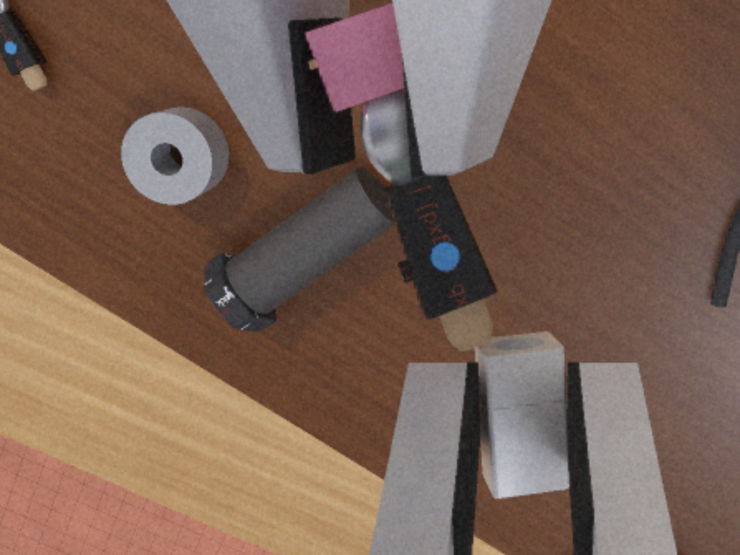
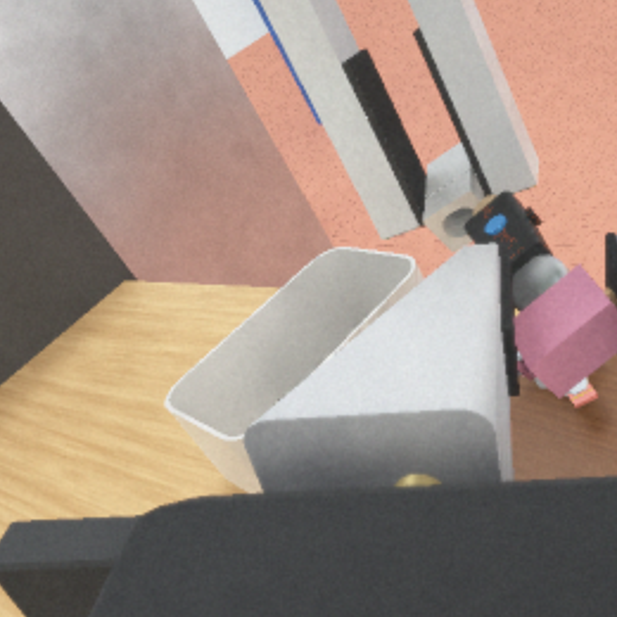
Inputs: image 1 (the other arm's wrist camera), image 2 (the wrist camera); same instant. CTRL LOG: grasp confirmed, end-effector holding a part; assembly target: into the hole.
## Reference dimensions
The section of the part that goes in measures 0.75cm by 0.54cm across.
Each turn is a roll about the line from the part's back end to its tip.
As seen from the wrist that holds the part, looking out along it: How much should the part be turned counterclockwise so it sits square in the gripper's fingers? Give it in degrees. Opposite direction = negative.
-33
